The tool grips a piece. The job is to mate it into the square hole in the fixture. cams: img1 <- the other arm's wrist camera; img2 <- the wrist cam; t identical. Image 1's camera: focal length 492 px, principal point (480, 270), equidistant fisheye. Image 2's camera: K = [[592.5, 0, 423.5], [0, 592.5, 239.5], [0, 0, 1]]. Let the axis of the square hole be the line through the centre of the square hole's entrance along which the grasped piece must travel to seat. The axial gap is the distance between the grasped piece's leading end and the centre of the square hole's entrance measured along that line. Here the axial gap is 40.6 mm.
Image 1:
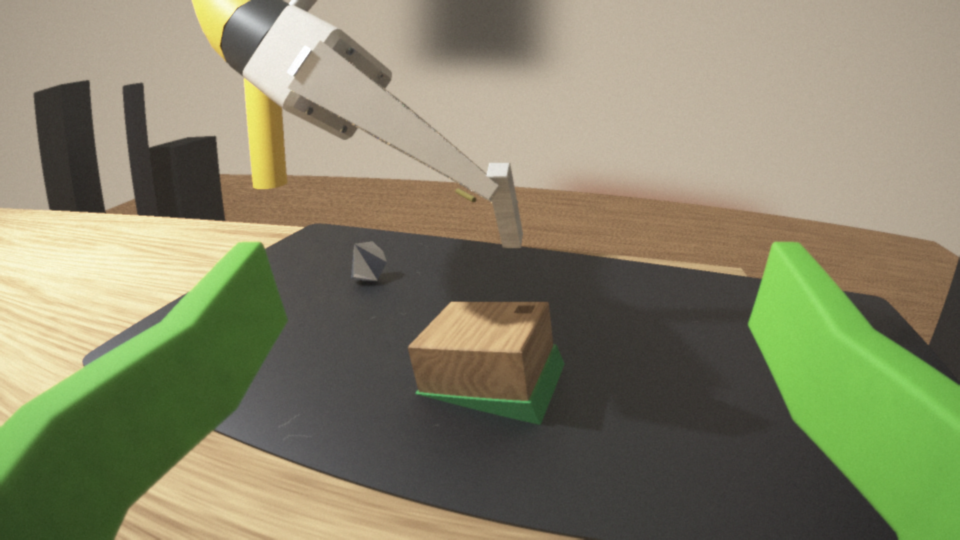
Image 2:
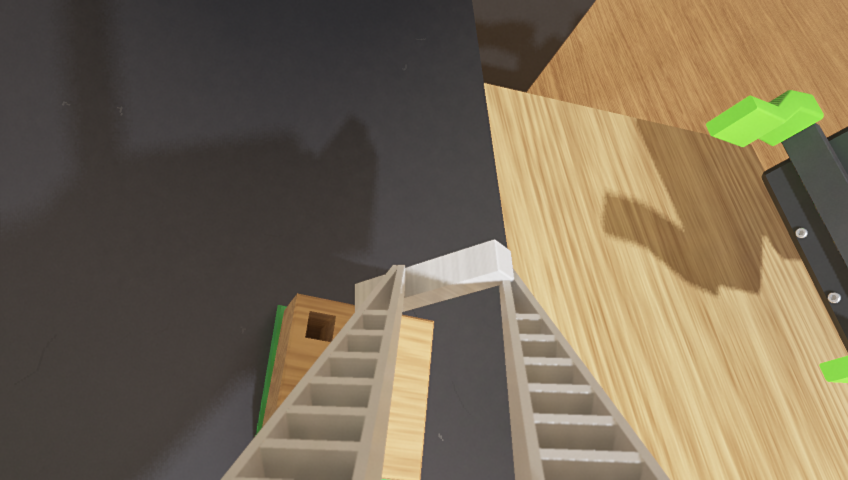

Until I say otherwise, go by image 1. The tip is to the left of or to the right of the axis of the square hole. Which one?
left
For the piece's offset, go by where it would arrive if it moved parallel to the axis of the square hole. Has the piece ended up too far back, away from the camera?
No
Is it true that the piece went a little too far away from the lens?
No
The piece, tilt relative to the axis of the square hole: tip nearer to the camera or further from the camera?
further
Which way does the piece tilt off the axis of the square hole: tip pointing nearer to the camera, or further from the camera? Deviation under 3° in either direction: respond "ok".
further
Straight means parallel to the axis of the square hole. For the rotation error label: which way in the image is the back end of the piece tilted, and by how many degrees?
Left, 2°
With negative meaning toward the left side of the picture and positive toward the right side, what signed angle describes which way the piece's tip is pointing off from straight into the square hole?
+2°
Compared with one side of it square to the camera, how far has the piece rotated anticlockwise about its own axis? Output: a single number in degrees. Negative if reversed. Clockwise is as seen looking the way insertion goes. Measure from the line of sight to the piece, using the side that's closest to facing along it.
-17
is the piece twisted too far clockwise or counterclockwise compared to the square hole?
counterclockwise
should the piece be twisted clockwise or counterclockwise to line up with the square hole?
clockwise
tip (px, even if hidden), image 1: (513, 241)
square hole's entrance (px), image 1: (524, 309)
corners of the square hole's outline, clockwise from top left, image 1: (518, 305), (536, 305), (531, 313), (513, 313)
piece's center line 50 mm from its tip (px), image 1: (498, 169)
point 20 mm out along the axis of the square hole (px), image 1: (520, 275)
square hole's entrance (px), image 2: (320, 326)
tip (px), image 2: (363, 302)
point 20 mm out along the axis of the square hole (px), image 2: (334, 314)
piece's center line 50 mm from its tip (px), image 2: (504, 260)
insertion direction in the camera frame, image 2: [-0.38, 0.33, 0.86]
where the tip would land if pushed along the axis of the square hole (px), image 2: (332, 328)
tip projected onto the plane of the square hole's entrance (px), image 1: (522, 312)
